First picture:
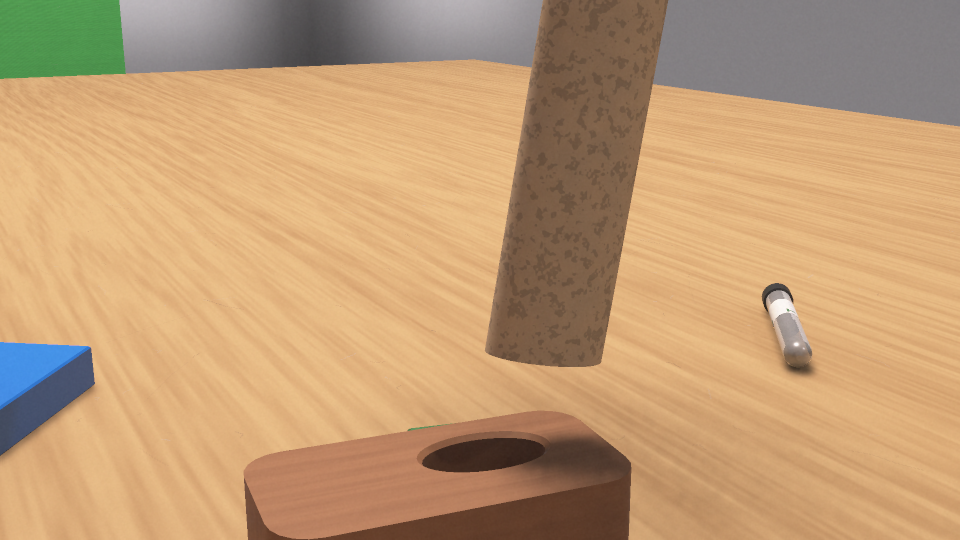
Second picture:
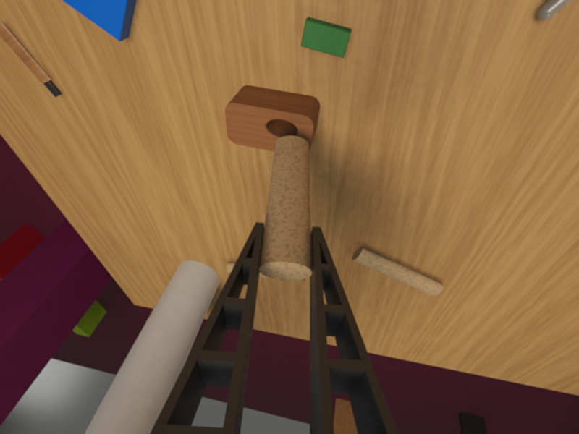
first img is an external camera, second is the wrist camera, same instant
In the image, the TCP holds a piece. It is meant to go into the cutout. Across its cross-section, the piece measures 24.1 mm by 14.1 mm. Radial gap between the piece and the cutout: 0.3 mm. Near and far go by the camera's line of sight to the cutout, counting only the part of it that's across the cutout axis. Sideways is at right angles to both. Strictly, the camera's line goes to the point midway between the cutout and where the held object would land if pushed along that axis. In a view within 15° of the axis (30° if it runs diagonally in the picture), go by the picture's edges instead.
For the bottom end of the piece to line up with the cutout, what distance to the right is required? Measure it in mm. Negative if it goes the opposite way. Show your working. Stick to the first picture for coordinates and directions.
Tip at (543, 355), cutout at (484, 450)
Gap along the axis ≈ 17.7 mm
Pushed straight in, it lands at (542, 441)
Its miss has a component of 57.8 px to the right
Scale that way ≈ 5.17 px/mm
Offset = 57.8 / 5.17 = 11.2 mm
So: -11.2

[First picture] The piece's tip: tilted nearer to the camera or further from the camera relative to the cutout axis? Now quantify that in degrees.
6 degrees nearer

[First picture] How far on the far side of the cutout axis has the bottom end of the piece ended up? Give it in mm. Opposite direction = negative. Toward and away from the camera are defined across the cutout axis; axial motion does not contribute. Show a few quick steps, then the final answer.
The first picture: tip at (543, 355), cutout at (484, 450)
The second picture: tip at (292, 144), cutout at (281, 129)
Let g be the gap along the axis, d the offset away from the first picture's camera, and s the offset to the right in the first picture
s ≈ 11.2 mm
In the first picture it looks 17.9 mm out along the axis: 0.91 g + 0.42 d - 0.01 s = 17.9
In the second picture it looks 5.8 mm out along the axis: 0.52 g - 0.85 d + 0.06 s = 5.8
Solving: g = 17.6 mm, d = 4.7 mm
So: 4.7

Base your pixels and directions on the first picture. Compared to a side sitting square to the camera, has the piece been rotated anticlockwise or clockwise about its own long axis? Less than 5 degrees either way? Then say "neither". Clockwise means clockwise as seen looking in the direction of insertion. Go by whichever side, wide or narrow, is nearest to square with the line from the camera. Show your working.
Across its tip, its midline runs from (487, 352) to (597, 358)
Square to the camera, that would run from (482, 344) to (605, 367)
So it's rolled about 28° anticlockwise
So: anticlockwise

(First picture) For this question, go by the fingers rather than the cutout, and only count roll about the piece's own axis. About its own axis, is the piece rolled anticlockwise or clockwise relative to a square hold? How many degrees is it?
0 degrees

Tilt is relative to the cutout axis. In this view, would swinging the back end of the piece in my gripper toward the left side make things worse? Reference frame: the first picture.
No

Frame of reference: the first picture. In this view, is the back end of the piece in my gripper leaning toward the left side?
No
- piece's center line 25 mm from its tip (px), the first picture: (566, 227)
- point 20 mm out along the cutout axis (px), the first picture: (484, 352)
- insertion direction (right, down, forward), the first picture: [0.00, 0.96, 0.27]
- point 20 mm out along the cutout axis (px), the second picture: (274, 143)
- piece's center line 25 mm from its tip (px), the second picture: (291, 164)
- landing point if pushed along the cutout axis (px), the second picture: (297, 132)
